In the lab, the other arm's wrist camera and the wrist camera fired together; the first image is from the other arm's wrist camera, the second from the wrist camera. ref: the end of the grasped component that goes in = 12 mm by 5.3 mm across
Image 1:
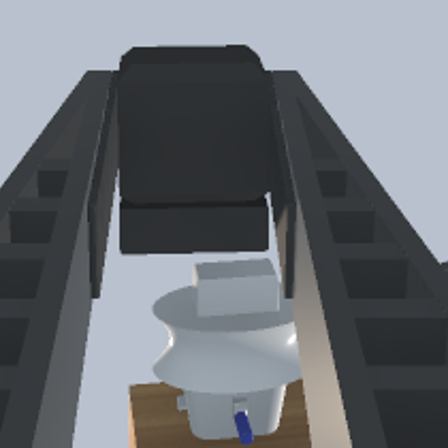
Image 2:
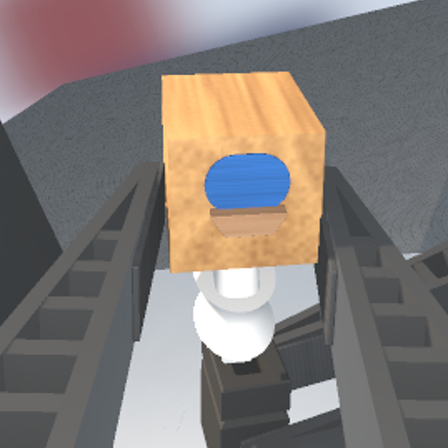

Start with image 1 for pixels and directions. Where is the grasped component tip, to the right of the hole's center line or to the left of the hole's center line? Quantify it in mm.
right, 6.2 mm
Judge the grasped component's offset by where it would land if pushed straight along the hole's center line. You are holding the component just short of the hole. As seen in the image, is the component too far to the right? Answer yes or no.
Yes
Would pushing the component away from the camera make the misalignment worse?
Yes
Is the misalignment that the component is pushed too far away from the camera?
Yes
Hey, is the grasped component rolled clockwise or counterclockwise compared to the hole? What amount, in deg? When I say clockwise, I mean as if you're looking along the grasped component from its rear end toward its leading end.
clockwise, 5.9 degrees
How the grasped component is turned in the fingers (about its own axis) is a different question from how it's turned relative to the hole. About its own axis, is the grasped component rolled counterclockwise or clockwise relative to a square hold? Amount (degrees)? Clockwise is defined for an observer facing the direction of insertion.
counterclockwise, 7.9 degrees
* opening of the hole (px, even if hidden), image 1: (192, 233)
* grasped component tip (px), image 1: (235, 268)
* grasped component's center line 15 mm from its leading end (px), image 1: (234, 362)
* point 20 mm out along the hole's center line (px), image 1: (193, 363)
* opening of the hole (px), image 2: (244, 350)
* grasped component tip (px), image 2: (233, 341)
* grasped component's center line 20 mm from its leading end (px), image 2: (234, 246)
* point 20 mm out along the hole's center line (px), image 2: (247, 261)
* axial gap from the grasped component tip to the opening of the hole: 7.5 mm
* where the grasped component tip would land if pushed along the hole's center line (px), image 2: (232, 375)
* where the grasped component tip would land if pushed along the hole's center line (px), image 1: (235, 220)
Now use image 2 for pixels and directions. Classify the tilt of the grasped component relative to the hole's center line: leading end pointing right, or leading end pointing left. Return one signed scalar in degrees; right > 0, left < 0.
1.0
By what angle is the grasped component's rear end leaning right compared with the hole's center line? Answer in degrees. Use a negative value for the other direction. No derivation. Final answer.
-1.0
